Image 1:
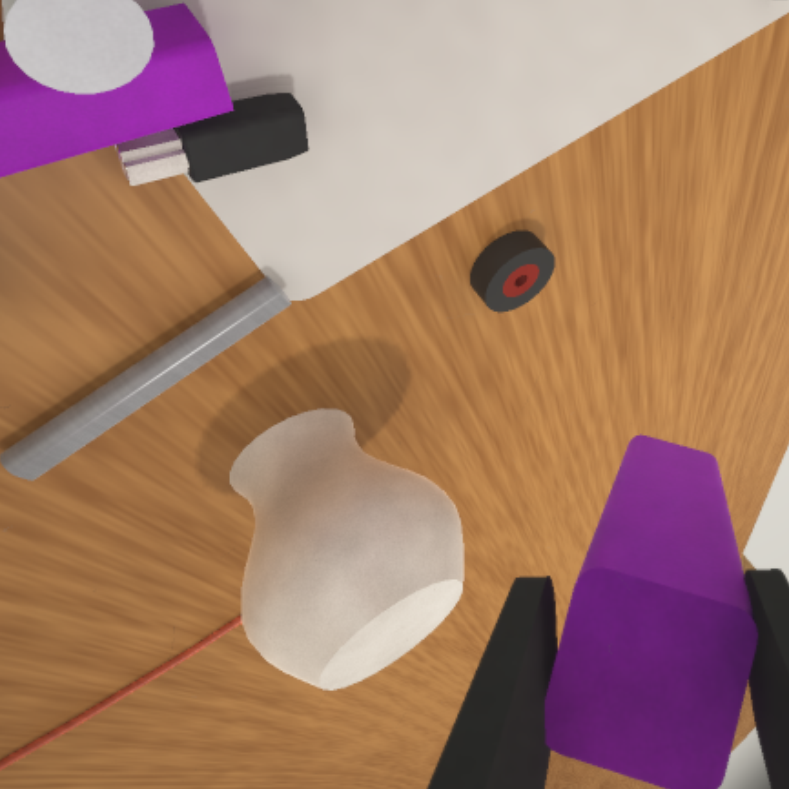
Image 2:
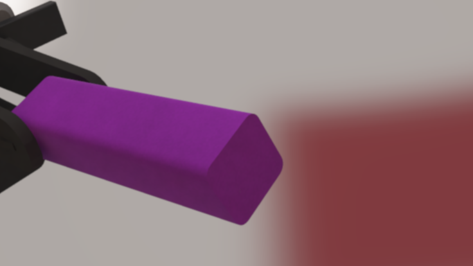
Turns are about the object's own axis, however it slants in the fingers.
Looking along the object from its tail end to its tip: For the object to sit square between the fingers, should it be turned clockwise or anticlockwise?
Anticlockwise

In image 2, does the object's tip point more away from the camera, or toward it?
Toward

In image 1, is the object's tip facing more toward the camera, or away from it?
Away

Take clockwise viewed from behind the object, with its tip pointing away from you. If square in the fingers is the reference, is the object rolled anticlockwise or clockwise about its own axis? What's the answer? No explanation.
Clockwise
